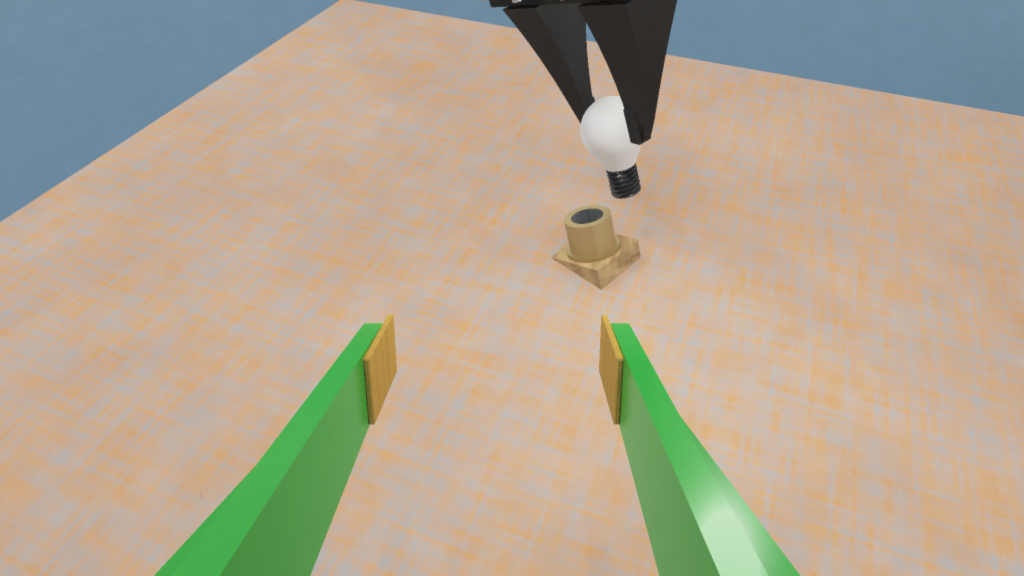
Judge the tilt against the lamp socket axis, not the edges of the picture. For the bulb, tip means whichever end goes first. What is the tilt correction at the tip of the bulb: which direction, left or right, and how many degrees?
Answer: Left, 3°

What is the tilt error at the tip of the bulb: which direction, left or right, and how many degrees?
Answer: Right, 3°

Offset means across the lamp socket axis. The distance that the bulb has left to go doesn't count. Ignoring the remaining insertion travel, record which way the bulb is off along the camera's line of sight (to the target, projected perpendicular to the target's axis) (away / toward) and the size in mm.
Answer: Away, 16 mm

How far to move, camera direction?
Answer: 16 mm toward the camera.

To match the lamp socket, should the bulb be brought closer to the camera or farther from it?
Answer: Closer

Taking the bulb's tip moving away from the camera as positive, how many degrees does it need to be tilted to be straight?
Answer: -2°

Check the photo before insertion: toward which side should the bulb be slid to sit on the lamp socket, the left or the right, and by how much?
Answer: The left, 19 mm

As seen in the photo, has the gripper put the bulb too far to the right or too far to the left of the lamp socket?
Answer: It has put it too far to the right.
